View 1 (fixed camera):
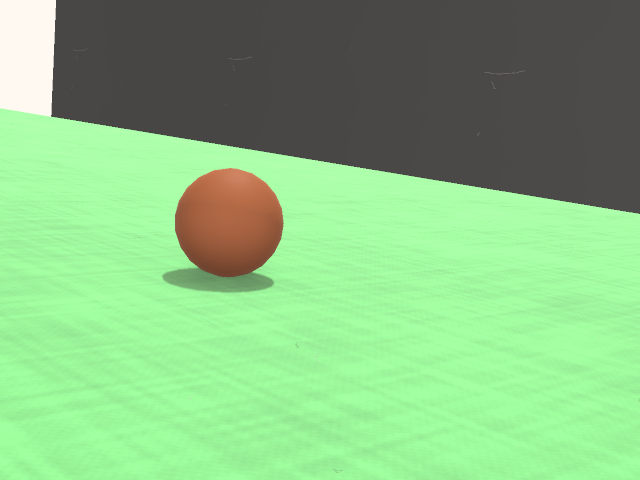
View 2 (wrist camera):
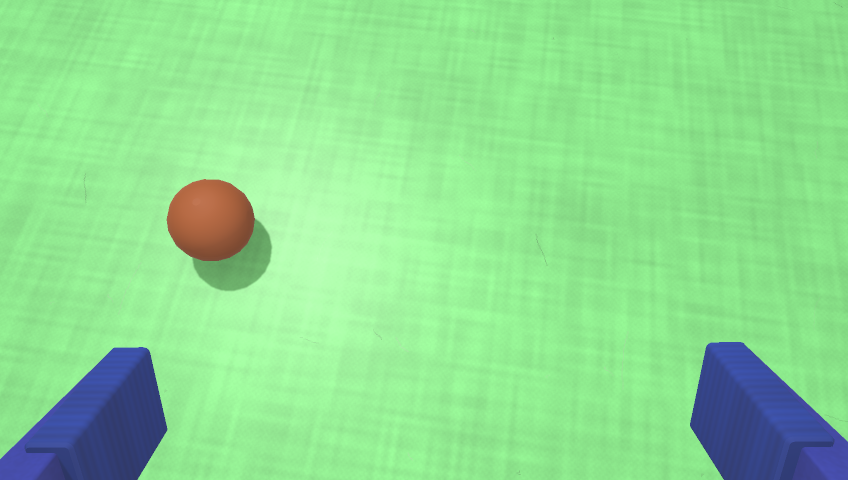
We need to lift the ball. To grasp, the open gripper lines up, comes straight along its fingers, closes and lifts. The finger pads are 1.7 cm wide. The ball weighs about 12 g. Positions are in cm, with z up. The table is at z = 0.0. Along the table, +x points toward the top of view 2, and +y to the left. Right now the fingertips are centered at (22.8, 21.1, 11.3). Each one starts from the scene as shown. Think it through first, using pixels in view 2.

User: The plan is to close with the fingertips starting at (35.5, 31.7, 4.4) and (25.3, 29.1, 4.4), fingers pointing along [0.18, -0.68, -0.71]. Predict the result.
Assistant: Open fingertips: (159, 84) and (184, 339)
Their height above the table: 4.4 cm
Way in: clear.
Between the pads: nothing. They close 0.8 cm short of it.
Answer: The fingers miss it, and close on air.

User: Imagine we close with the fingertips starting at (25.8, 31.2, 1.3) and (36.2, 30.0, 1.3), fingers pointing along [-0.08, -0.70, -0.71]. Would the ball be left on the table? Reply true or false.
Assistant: Open fingertips: (163, 345) and (231, 115)
Their height above the table: 1.3 cm
Way in: clear.
The fingers overlap it by 1.5 cm from their tips.
Width at the pads: 3.2 cm
Once gripped, the pads press on it about 10° from head-on.
Weight: about 12 g
Center of mass: (211, 220)
The pads can hold that.
Answer: false

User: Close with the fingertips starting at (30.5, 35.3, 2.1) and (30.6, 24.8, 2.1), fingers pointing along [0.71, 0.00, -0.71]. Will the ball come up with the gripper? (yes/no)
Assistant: Open fingertips: (73, 224) and (336, 222)
Their height above the table: 2.1 cm
Way in: clear.
The fingers overlap it by 1.2 cm from their tips.
Width at the pads: 3.0 cm
Once gripped, the pads press on it about 20° from head-on.
Weight: about 12 g
Center of mass: (211, 220)
The pads can hold that.
Answer: yes
